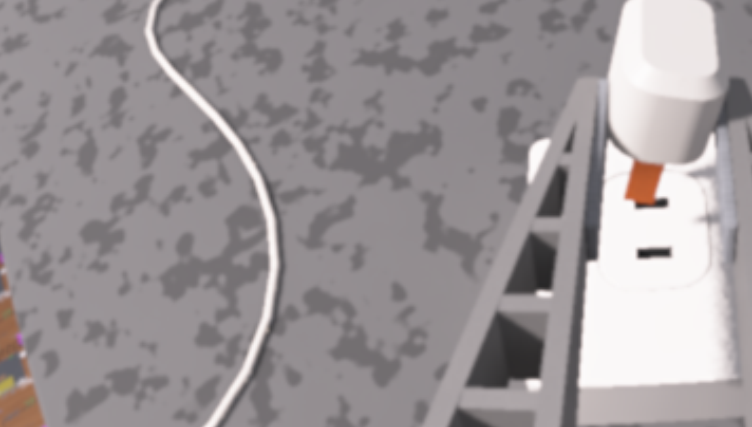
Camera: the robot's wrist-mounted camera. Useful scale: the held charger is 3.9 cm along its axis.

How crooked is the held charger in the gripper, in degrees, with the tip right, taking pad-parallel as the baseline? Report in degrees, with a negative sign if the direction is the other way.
-12
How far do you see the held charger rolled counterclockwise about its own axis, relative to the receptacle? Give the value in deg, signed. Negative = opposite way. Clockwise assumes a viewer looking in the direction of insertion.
-3
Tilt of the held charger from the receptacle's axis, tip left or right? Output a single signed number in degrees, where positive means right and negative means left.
-12
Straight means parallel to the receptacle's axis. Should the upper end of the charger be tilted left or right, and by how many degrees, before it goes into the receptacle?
Left, 12 degrees
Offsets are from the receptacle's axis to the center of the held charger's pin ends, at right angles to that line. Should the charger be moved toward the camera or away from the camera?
toward the camera
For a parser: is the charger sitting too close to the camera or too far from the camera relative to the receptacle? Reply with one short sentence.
It is too far from the camera.
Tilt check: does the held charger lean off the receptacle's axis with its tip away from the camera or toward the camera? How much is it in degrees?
Toward, 8°
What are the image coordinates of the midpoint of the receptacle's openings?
(652, 227)
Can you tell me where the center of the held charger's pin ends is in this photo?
(638, 177)
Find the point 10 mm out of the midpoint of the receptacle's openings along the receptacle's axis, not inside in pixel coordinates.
(652, 202)
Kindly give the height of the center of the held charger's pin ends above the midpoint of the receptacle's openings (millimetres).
15 mm
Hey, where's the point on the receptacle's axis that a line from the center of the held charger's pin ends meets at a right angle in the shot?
(652, 190)
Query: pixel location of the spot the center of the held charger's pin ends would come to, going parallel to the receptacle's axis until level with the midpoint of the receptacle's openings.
(639, 215)
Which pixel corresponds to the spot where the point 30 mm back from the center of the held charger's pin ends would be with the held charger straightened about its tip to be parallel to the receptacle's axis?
(634, 82)
